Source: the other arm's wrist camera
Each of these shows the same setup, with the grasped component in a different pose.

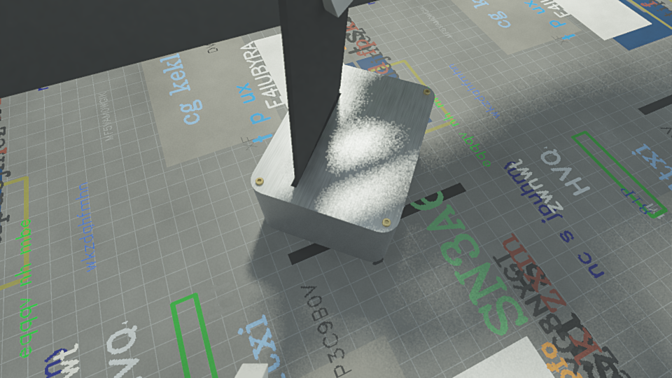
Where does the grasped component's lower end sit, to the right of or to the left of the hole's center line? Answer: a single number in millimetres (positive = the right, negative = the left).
1
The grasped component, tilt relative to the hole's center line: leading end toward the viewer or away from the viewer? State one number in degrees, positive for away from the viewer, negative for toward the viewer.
2
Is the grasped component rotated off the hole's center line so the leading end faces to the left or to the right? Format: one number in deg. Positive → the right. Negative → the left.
-3
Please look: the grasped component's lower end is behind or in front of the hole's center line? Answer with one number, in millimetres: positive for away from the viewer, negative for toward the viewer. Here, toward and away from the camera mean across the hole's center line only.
3
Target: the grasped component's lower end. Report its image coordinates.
[319, 130]

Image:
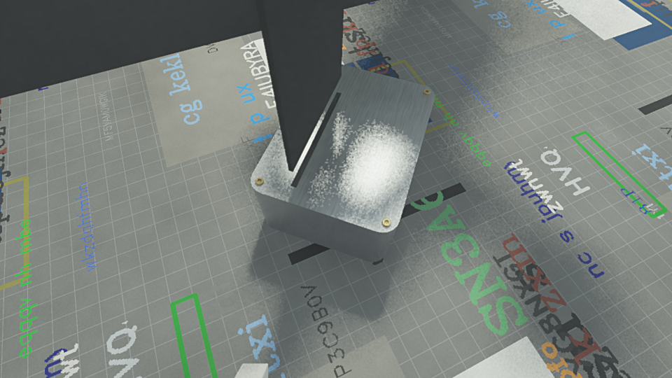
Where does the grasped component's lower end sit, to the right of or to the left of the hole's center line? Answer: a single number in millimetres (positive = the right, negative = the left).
0
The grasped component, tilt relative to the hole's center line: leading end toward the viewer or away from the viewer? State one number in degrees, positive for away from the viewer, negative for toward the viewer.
0
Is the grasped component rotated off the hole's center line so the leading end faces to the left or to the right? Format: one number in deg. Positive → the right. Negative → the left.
0
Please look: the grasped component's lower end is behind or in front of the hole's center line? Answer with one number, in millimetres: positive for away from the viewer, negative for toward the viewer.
0
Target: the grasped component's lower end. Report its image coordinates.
[317, 119]

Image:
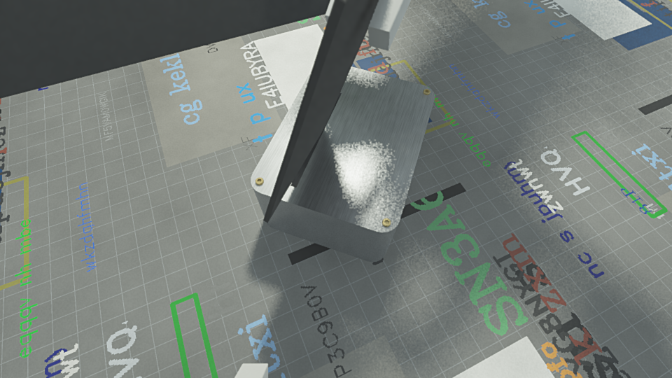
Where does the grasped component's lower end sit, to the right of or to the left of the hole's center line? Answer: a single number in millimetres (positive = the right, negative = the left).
-11
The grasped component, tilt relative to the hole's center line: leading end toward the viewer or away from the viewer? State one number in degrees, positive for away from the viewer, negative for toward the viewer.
0
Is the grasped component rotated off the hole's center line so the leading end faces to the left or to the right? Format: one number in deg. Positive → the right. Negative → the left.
-18
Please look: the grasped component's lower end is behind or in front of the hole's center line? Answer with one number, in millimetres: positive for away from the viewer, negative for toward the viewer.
-24
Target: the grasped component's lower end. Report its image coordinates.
[298, 167]

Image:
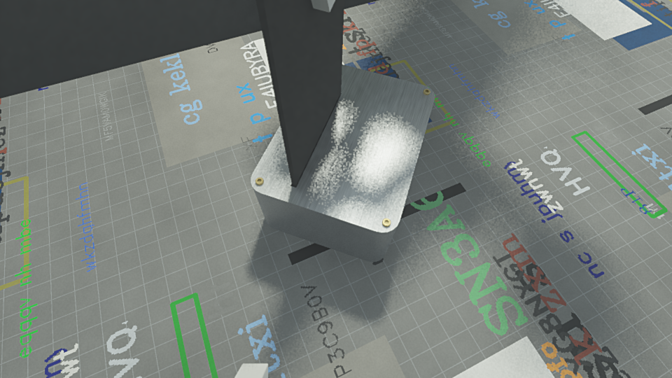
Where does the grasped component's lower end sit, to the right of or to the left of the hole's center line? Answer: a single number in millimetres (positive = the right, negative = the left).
0
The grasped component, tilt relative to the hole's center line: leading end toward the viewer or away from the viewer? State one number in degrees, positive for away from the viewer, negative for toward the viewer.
0
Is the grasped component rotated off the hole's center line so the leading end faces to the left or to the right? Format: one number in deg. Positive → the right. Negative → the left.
0
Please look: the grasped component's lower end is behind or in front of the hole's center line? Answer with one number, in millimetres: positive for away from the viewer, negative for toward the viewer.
0
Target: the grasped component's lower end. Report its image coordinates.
[318, 134]

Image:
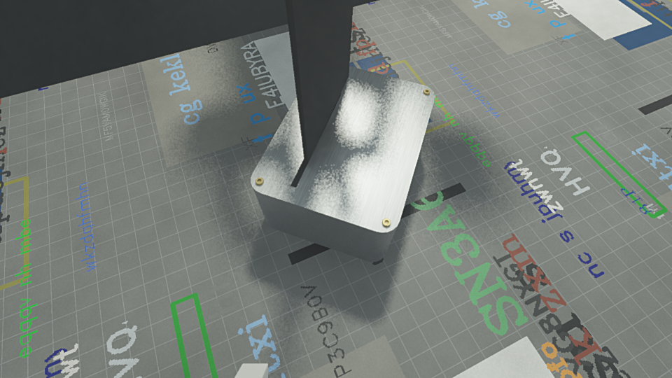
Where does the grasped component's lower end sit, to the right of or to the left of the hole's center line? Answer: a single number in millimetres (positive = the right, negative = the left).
6
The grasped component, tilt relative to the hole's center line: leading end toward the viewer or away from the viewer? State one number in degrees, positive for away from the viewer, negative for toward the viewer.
0
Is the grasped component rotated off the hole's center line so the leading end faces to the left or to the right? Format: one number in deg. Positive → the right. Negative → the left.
0
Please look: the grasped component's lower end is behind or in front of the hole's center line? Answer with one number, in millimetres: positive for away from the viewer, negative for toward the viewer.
13
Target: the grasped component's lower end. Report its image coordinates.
[328, 115]

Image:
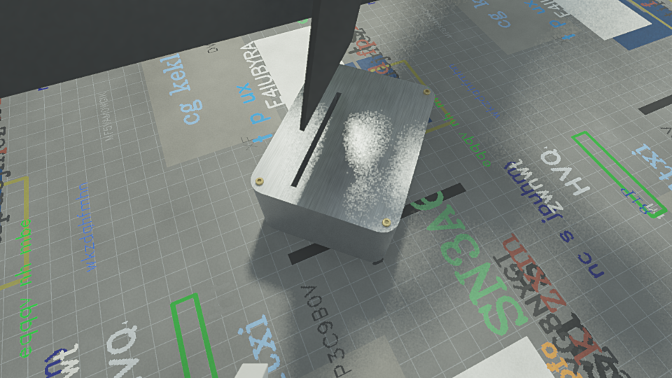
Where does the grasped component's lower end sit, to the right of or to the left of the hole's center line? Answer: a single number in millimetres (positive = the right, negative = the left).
6
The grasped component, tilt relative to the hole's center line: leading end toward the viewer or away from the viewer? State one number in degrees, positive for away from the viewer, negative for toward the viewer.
2
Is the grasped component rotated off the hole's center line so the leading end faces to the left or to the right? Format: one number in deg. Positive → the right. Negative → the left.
-8
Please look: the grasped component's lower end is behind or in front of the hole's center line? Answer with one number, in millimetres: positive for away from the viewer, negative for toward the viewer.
11
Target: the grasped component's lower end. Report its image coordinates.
[328, 81]

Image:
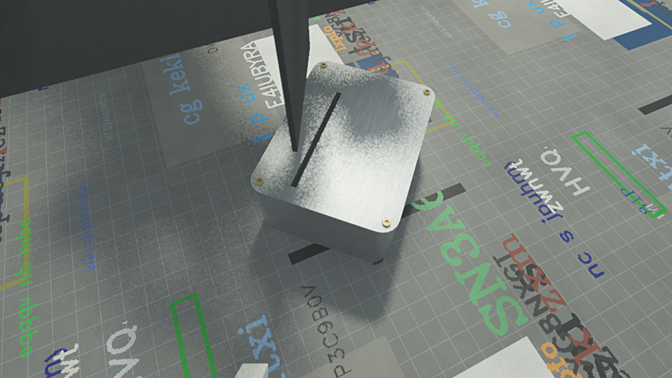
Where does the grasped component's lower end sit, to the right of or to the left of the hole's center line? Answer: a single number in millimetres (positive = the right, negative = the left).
-6
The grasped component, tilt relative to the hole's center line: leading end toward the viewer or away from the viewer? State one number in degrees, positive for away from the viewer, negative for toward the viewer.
0
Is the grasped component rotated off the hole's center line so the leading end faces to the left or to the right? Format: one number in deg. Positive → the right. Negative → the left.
0
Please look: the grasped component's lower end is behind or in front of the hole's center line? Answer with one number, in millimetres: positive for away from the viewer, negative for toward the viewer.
3
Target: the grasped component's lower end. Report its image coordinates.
[302, 94]

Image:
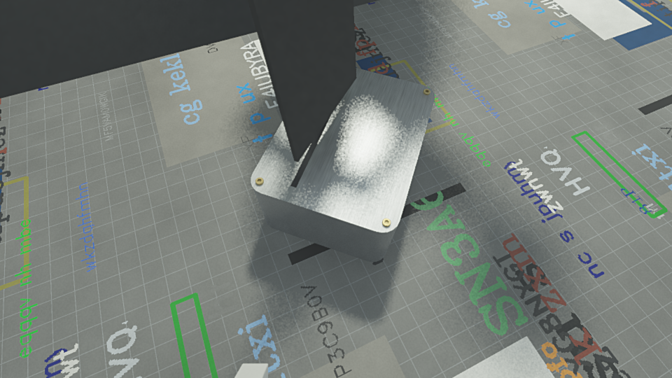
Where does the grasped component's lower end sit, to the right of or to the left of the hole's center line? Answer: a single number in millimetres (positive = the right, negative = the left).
5
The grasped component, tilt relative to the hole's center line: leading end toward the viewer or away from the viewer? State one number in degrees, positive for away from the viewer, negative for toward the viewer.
-5
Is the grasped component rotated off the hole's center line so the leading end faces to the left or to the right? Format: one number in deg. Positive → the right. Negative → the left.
5
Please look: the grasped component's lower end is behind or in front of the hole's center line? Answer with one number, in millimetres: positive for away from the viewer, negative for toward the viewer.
6
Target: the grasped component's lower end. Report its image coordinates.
[328, 116]
